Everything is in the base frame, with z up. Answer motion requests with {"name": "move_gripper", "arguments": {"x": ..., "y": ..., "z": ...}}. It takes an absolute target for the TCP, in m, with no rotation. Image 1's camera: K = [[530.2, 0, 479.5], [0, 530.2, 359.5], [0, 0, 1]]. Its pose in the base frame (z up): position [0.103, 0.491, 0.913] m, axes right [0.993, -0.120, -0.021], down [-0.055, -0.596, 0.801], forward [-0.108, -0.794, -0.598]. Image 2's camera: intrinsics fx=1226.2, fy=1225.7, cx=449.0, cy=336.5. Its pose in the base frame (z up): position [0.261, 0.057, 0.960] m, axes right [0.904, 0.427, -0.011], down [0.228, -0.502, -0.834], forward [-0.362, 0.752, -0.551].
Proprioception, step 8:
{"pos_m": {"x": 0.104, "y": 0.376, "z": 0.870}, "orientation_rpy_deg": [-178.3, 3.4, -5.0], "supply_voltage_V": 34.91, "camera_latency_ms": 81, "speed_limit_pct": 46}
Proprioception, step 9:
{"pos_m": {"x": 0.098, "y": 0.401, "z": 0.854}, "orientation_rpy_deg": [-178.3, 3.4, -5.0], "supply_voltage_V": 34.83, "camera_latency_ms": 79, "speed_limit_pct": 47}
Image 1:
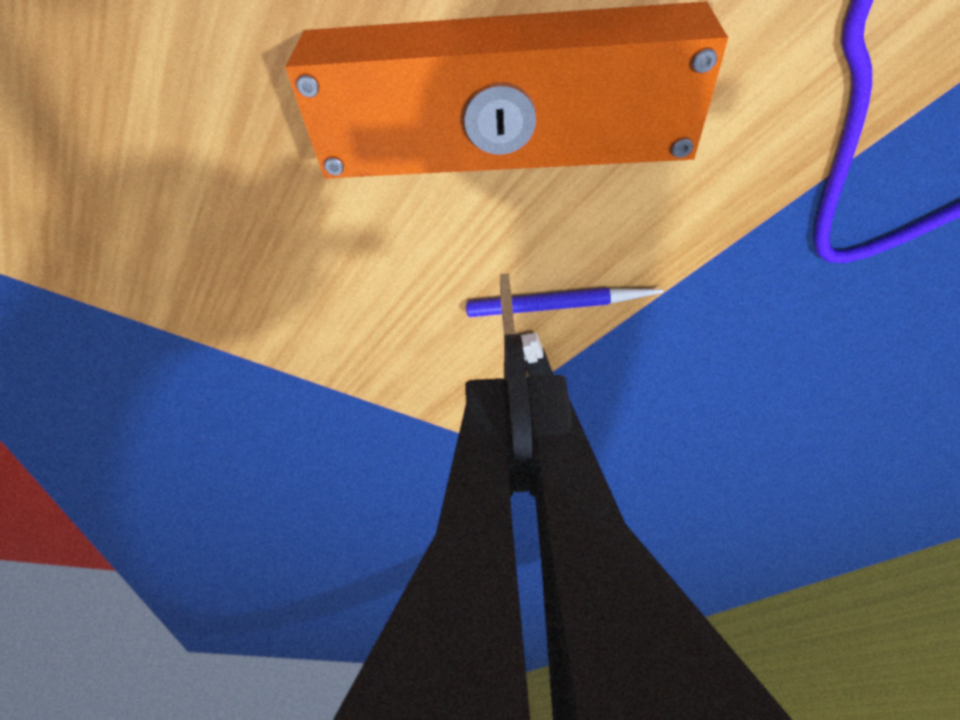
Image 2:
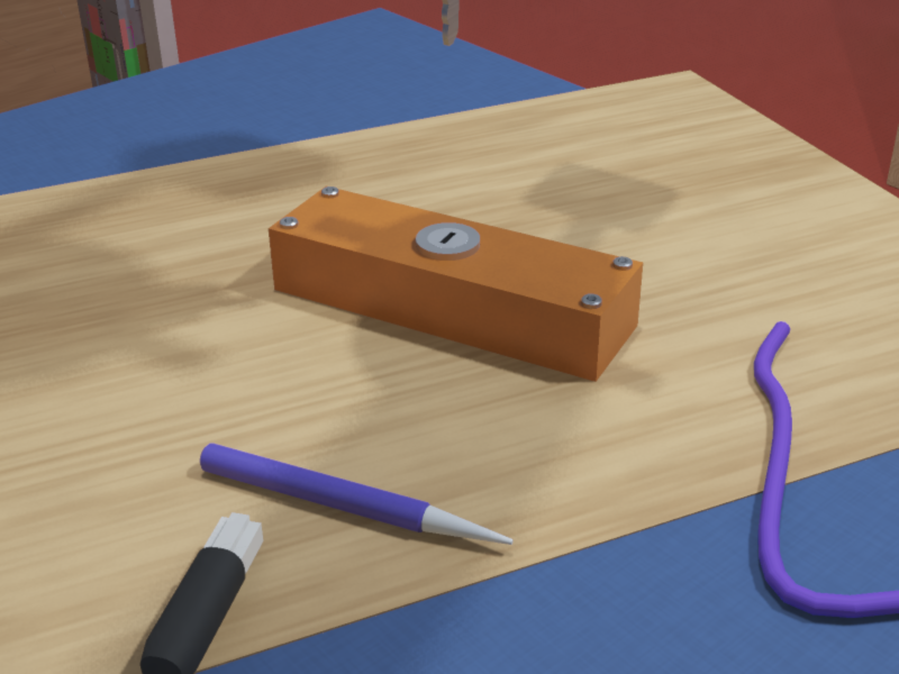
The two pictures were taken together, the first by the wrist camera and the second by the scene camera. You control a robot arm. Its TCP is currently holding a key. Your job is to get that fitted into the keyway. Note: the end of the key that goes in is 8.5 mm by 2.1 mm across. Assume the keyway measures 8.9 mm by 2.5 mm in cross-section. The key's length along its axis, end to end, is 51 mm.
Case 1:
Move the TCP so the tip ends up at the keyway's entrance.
{"name": "move_gripper", "arguments": {"x": 0.097, "y": 0.400, "z": 0.783}}
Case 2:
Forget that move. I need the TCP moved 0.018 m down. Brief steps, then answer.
Now at {"x": 0.098, "y": 0.401, "z": 0.854}
Move by {"x": 0.000, "y": 0.000, "z": -0.018}
x: 0.098 + 0.000 = 0.098
y: 0.401 + 0.000 = 0.401
z: 0.854 - 0.018 = 0.836
Answer: {"name": "move_gripper", "arguments": {"x": 0.098, "y": 0.401, "z": 0.836}}
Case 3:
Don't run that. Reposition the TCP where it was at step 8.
{"name": "move_gripper", "arguments": {"x": 0.104, "y": 0.376, "z": 0.870}}
